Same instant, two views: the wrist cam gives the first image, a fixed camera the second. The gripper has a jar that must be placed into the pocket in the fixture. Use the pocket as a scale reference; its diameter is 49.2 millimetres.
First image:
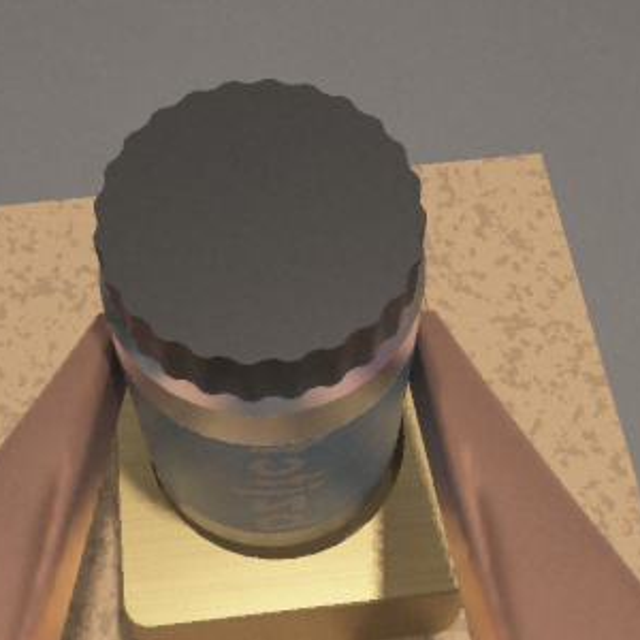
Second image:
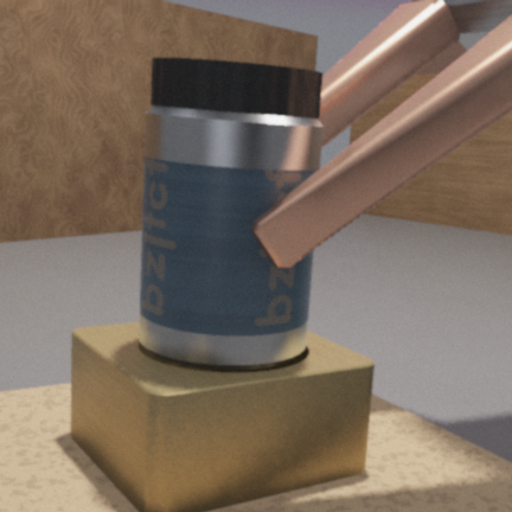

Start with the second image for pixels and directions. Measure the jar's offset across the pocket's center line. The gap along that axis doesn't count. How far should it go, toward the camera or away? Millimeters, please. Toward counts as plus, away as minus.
-1.1 mm
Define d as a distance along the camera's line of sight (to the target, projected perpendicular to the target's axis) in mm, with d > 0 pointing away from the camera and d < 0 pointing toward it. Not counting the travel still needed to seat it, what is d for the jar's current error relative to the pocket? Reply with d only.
-1.1
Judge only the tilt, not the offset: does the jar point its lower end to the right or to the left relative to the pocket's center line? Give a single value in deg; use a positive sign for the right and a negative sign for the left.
0
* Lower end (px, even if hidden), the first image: [272, 424]
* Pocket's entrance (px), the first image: [276, 429]
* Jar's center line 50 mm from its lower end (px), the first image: [265, 304]
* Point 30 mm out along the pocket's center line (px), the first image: [275, 364]
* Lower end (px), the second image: [223, 345]
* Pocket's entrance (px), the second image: [224, 346]
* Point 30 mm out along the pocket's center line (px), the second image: [230, 244]
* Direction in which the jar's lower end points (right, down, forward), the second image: [-0.08, 0.97, 0.21]
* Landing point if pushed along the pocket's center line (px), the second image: [223, 347]
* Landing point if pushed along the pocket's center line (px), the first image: [272, 425]
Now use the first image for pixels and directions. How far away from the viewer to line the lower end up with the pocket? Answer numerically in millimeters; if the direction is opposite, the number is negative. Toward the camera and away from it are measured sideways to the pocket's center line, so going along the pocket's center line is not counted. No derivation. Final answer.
-0.9
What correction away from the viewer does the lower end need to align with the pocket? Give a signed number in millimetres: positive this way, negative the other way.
-0.9
